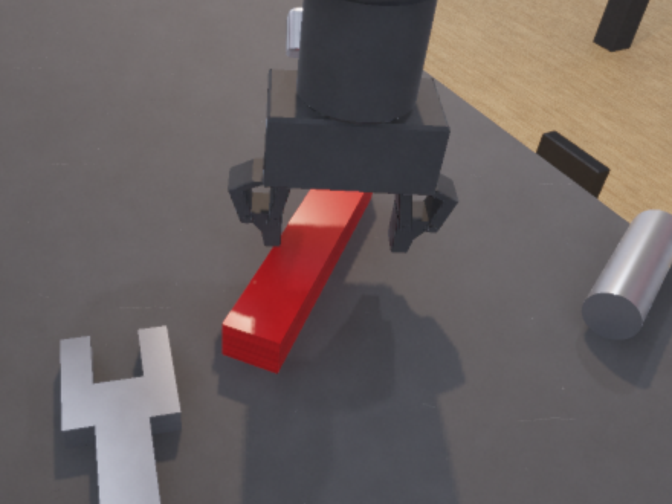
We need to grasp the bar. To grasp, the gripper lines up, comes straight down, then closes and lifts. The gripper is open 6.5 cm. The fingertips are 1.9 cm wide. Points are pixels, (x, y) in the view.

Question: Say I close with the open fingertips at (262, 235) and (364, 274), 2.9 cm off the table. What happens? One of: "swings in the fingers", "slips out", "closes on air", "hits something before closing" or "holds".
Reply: closes on air
